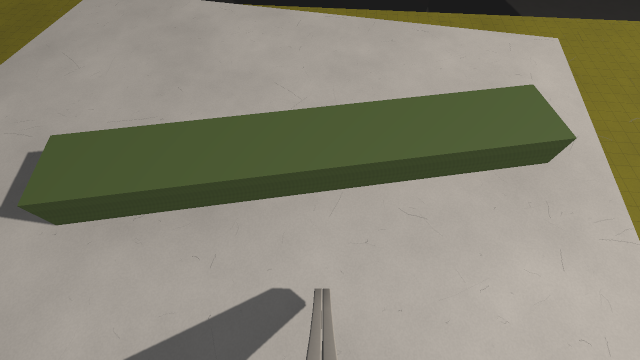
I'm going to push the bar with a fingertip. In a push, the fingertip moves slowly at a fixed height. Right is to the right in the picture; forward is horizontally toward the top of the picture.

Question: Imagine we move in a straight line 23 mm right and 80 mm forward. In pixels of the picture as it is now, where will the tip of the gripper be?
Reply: (366, 132)

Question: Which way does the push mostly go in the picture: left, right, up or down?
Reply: up

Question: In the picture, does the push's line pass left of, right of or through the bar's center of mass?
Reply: Right of it

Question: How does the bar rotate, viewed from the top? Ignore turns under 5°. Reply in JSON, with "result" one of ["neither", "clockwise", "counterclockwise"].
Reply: {"result": "counterclockwise"}

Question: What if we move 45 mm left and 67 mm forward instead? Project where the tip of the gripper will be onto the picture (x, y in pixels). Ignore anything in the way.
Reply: (232, 152)

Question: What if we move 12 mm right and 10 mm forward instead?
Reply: (352, 268)
